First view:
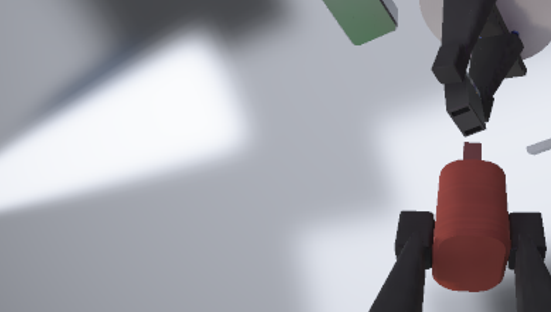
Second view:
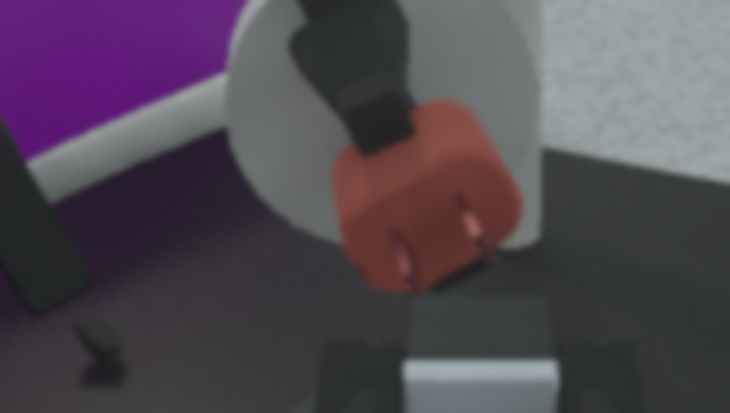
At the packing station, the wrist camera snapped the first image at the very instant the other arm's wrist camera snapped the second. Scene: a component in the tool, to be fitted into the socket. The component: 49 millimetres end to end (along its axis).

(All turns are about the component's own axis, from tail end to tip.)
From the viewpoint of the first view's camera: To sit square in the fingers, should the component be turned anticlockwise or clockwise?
Anticlockwise
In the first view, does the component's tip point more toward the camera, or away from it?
Away
